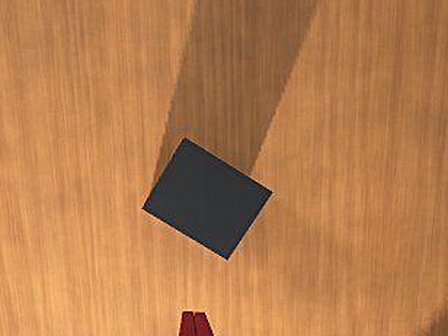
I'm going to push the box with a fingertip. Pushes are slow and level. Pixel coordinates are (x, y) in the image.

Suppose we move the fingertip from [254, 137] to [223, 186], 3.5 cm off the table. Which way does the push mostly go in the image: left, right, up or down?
down

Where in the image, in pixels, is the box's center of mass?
[202, 193]

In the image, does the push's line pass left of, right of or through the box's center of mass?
Right of it

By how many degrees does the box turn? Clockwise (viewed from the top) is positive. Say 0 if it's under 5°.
14
